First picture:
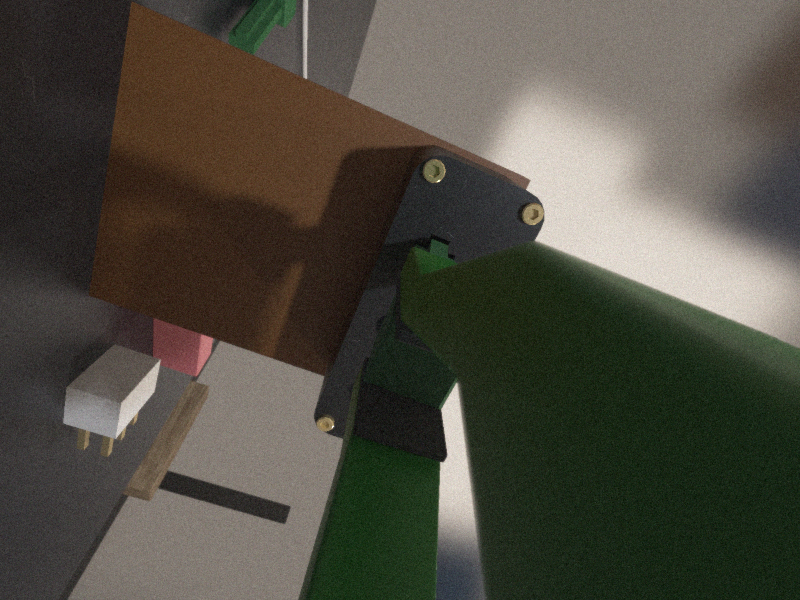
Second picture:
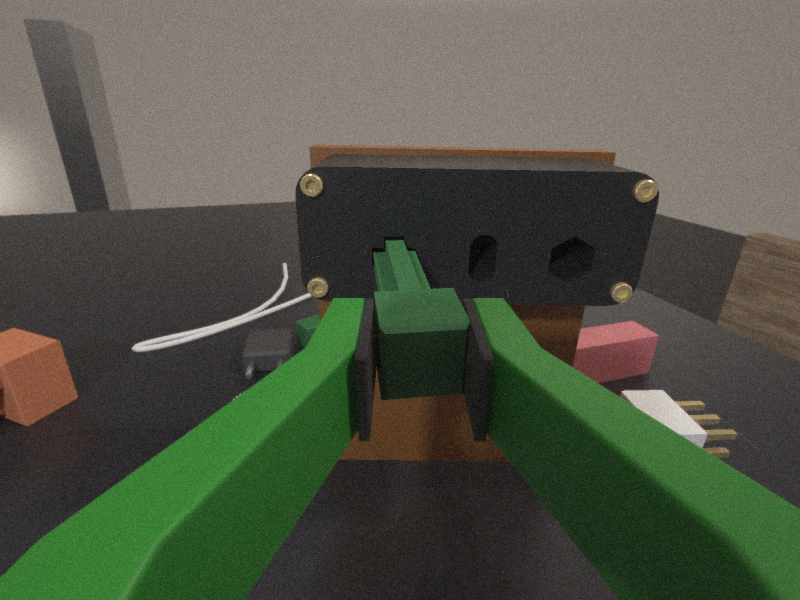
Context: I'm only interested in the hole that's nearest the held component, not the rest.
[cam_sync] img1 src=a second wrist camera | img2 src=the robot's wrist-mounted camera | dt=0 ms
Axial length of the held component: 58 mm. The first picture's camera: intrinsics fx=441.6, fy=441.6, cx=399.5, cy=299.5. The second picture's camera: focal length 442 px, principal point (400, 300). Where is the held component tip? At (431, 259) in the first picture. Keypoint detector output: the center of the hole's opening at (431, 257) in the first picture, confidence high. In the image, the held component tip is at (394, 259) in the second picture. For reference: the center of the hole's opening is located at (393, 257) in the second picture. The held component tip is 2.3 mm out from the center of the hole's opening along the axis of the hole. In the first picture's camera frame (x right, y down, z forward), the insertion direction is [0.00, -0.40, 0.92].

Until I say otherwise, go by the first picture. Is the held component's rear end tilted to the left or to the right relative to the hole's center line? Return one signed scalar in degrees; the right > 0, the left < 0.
-7.6
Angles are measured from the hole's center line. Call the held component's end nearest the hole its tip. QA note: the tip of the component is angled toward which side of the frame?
Right
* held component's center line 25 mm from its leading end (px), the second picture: (404, 294)
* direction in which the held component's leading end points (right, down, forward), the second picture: [-0.12, -0.47, 0.88]
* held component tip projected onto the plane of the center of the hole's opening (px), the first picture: (431, 257)
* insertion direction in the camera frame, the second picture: [0.00, -0.40, 0.92]
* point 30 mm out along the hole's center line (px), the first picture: (439, 291)
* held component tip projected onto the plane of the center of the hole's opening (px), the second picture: (394, 257)
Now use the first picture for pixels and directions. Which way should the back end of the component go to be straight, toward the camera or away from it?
Toward the camera, by 3.4°.
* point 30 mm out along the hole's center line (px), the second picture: (392, 292)
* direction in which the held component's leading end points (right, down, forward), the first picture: [0.12, -0.48, 0.87]
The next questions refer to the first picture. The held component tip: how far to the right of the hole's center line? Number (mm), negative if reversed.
-0.2
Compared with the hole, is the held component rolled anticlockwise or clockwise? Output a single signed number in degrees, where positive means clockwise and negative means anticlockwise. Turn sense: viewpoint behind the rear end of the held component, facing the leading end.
-1.0
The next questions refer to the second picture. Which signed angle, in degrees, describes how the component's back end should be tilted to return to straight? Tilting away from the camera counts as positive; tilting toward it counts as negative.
-4.1°
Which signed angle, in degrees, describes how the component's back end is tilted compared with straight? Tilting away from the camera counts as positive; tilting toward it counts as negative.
+4.1°
